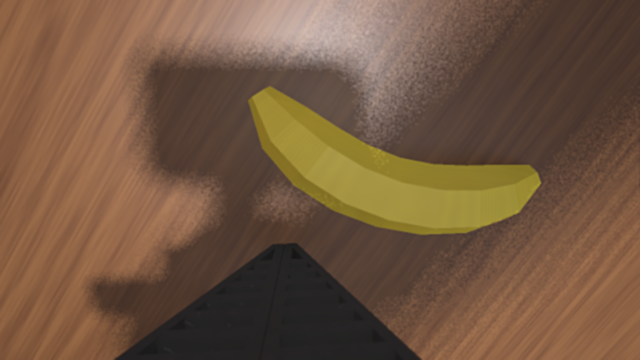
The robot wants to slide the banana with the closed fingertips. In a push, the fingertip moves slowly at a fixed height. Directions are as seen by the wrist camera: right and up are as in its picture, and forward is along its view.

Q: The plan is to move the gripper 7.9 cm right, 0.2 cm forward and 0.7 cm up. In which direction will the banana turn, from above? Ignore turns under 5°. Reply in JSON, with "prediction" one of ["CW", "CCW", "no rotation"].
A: {"prediction": "no rotation"}

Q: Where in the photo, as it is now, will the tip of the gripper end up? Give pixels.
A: [480, 240]
